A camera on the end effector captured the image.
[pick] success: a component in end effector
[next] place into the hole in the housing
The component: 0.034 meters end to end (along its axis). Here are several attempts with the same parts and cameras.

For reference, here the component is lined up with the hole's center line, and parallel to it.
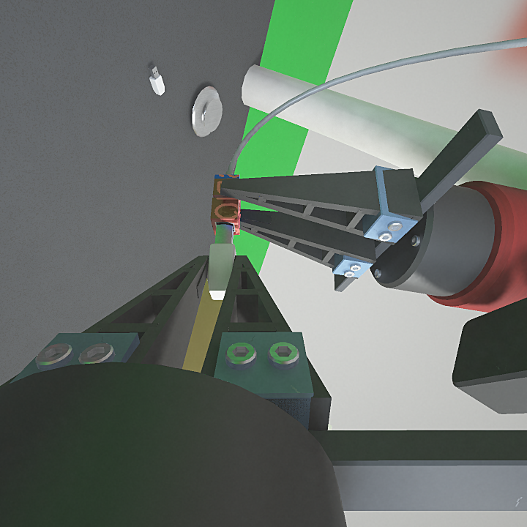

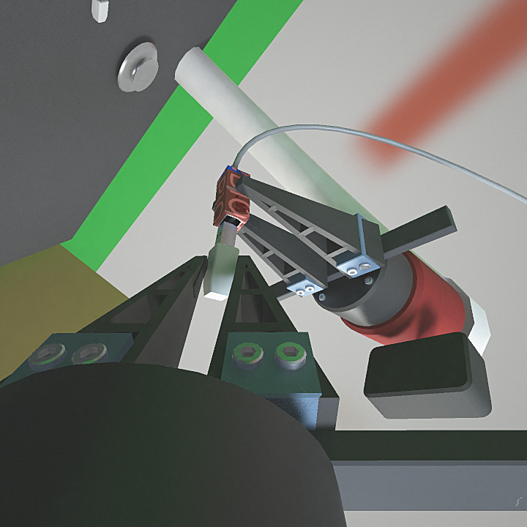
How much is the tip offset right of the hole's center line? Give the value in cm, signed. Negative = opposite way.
-0.11
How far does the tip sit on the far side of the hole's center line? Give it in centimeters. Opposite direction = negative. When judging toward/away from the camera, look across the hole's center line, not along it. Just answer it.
0.22
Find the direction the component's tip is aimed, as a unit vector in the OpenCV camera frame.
[0.11, -0.92, 0.38]

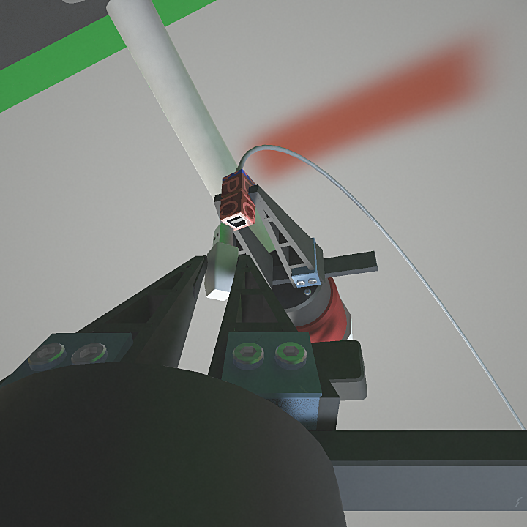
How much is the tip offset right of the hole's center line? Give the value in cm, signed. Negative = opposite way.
-0.61
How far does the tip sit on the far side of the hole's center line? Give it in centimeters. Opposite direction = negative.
-0.69
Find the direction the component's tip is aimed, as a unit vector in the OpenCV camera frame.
[0.00, -0.87, 0.49]

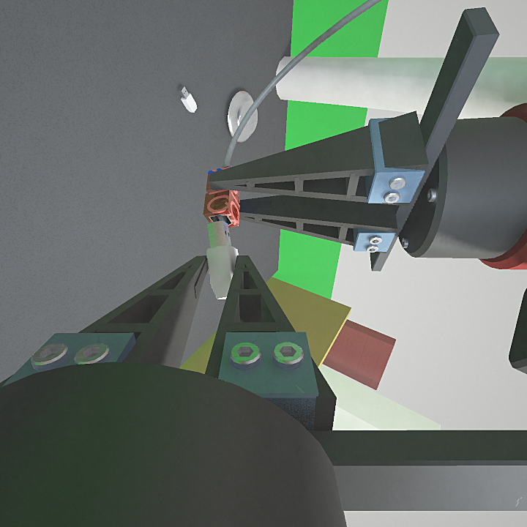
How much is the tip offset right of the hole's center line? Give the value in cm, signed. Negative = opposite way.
-0.14
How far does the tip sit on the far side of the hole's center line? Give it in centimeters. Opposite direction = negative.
-0.27
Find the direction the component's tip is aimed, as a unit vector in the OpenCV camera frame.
[-0.17, -0.97, 0.18]
